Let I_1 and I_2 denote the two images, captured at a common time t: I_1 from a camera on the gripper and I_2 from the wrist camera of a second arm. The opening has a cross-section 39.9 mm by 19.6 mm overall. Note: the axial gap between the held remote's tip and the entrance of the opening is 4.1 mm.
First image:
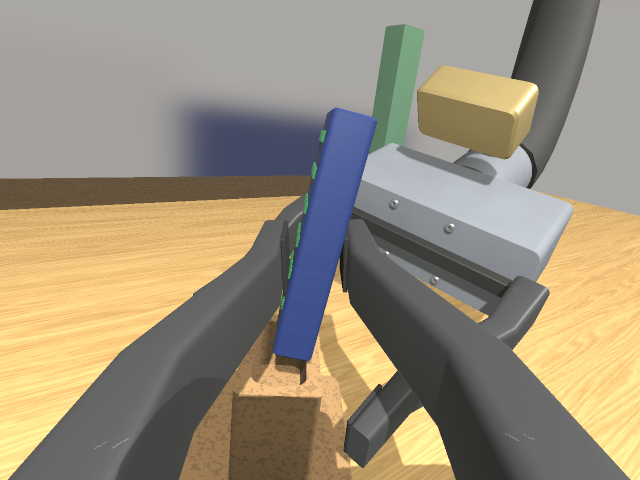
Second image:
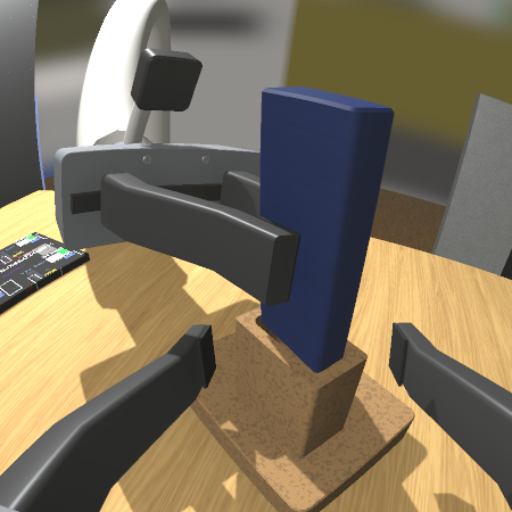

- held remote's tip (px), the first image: x=293, y=334
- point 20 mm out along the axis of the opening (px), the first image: x=285, y=304
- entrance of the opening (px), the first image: x=281, y=349
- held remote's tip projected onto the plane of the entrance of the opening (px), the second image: x=299, y=346
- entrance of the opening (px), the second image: x=299, y=336
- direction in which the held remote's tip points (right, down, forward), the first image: [-0.24, 0.93, 0.26]
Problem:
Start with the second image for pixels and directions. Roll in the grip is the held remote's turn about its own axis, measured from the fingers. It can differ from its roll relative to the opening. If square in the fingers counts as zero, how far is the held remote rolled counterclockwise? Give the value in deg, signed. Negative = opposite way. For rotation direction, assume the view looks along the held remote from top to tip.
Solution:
1
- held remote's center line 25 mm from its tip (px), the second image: x=305, y=286
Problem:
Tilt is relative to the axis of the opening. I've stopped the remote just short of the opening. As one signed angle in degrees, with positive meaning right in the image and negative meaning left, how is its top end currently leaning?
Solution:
-3°
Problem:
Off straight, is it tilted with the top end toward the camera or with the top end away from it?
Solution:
Top toward
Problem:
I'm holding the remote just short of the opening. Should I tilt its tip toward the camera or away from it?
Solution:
Toward the camera.
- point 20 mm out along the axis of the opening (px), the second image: x=306, y=294
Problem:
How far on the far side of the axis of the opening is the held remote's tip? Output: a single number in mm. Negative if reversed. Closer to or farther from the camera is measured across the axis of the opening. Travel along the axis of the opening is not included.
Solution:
-6.2
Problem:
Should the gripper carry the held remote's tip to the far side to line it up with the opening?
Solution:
yes
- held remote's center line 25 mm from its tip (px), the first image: x=307, y=277
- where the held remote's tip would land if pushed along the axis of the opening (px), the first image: x=292, y=343
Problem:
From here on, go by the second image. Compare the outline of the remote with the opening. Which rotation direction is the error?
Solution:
Clockwise
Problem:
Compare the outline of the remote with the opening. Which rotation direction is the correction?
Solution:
Counterclockwise
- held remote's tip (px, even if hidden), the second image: x=300, y=338
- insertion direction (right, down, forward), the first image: [-0.12, 0.94, 0.33]
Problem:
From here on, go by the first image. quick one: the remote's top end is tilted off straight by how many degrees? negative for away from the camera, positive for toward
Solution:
-4°
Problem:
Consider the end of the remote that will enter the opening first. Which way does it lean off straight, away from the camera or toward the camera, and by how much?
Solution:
Toward the camera, 4°
